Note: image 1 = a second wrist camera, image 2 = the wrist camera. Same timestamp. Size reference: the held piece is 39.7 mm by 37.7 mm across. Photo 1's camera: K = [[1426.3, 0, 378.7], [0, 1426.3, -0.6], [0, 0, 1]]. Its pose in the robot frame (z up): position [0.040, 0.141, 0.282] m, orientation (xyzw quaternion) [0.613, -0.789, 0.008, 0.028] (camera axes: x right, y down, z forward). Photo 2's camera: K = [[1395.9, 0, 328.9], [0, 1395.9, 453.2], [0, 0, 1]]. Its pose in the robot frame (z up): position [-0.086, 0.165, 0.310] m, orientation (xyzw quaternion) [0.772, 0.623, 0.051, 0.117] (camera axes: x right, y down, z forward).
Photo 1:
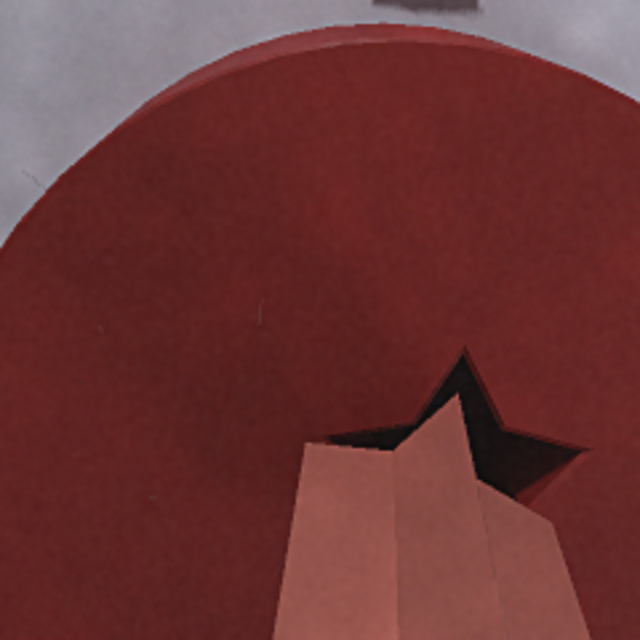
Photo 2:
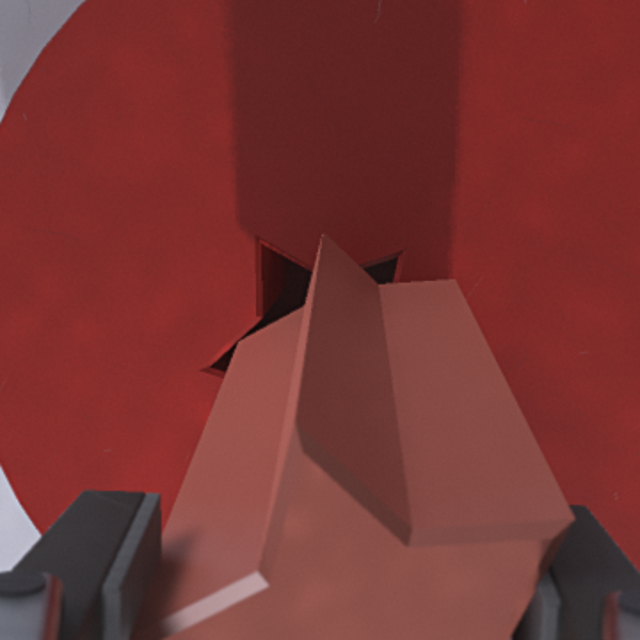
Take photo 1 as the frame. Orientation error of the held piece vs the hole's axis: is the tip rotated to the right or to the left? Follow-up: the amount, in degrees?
3° right
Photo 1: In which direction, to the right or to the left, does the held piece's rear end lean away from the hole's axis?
Left
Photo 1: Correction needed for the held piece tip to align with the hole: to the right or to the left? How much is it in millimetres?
7 mm right
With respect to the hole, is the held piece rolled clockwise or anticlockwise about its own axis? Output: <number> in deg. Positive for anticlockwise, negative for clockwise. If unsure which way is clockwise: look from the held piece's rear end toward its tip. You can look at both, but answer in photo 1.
-14
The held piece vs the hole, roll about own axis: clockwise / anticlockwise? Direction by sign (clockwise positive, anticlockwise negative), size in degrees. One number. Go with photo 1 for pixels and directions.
+14
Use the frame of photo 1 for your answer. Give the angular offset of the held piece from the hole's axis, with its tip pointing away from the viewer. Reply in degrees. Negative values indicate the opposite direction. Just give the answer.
+2
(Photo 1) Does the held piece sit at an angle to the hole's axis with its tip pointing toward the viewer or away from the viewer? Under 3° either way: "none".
none
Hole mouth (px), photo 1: (454, 488)
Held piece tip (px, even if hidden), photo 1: (415, 519)
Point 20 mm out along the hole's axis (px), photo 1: (469, 538)
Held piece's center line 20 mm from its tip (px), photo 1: (419, 571)
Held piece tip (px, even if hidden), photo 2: (356, 343)
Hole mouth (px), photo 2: (320, 344)
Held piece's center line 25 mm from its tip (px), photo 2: (357, 373)
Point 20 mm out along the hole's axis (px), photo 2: (312, 364)
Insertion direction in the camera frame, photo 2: [0.07, -0.24, 0.97]
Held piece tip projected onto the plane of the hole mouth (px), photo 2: (358, 336)
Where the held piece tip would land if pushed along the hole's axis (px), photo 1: (411, 500)
